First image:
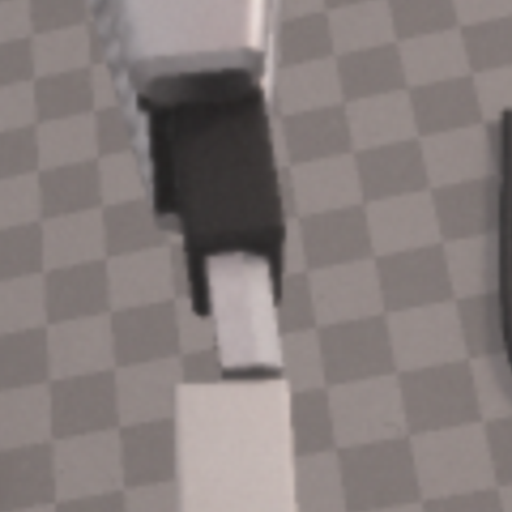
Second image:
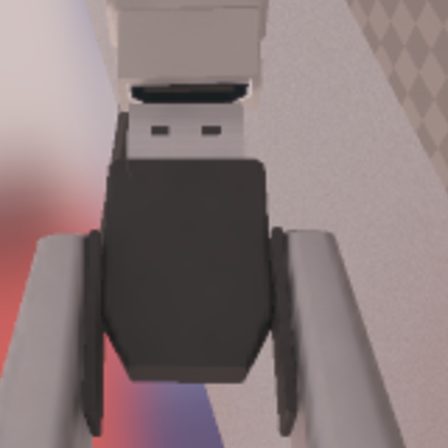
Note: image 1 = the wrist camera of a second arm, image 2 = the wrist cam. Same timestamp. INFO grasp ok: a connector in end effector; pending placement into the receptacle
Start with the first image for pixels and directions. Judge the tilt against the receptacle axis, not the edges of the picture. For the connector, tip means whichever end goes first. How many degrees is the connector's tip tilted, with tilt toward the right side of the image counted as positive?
5°
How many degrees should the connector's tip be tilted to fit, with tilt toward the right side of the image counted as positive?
-5°
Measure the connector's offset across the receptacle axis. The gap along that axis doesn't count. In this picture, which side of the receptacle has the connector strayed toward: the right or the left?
It has strayed toward the right.
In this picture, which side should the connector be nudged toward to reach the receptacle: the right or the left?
It should be nudged toward the left.
